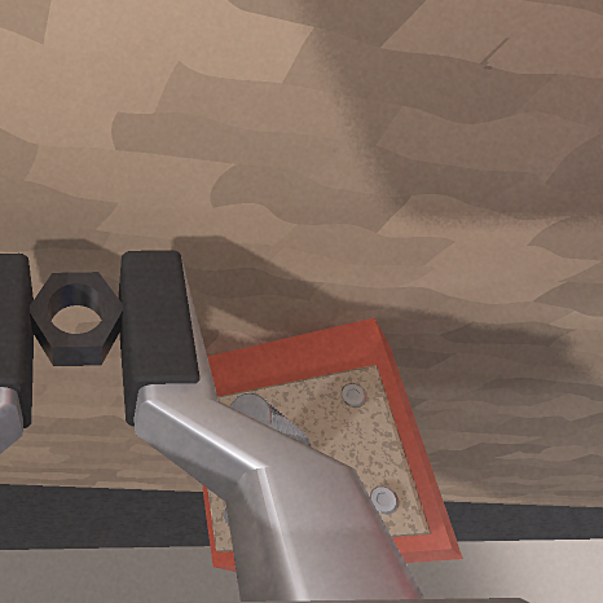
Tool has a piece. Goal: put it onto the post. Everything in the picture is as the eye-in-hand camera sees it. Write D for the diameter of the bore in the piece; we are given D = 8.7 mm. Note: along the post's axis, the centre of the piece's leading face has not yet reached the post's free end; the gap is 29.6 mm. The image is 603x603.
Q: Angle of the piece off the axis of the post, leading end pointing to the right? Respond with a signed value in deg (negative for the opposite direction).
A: -31
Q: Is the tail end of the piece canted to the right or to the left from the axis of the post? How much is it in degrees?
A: 31° right
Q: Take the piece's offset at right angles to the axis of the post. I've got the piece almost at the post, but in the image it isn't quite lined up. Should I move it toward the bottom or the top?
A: bottom
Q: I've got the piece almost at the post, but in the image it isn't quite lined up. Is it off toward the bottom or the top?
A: top
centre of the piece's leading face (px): [76, 329]
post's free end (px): [249, 415]
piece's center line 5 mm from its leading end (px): [76, 313]
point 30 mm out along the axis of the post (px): [176, 360]
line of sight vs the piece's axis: 28°
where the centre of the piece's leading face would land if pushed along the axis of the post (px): [157, 382]
